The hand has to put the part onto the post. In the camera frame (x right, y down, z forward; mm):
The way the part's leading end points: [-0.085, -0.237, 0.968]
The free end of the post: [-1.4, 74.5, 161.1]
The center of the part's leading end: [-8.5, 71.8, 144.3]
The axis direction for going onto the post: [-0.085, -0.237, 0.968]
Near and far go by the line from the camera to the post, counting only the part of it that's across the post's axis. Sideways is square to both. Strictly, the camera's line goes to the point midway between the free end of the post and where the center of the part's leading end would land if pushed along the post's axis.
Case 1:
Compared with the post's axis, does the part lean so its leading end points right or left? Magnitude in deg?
0°
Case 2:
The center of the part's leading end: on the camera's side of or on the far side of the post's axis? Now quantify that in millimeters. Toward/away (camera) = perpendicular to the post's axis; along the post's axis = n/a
Camera's side, 7.1 mm
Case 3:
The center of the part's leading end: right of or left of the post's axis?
Left
